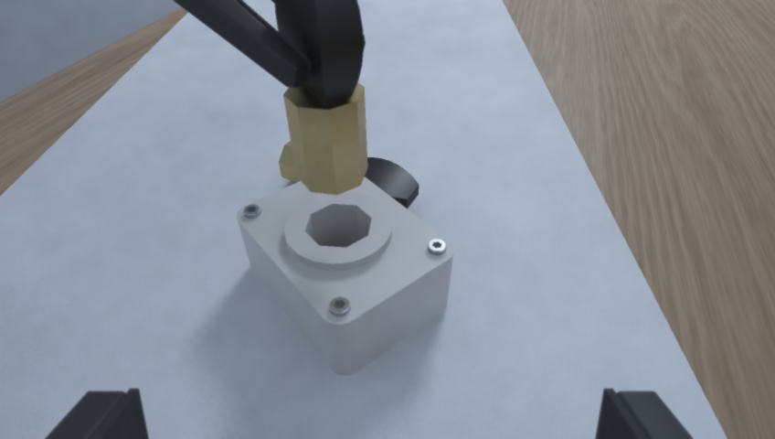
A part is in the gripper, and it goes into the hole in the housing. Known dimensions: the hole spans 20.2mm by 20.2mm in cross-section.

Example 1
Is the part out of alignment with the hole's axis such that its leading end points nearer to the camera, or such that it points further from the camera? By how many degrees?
0°

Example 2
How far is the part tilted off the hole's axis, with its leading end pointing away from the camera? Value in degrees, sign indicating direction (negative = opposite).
0
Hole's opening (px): (338,224)
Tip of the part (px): (332,174)
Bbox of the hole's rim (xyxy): [305, 204, 371, 247]
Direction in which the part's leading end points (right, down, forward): [0.01, 0.75, 0.66]
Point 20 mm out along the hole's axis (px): (333,173)
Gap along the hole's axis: 19.6 mm
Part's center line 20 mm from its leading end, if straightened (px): (326,113)
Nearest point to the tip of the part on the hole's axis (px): (333,174)
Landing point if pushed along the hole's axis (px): (337,224)
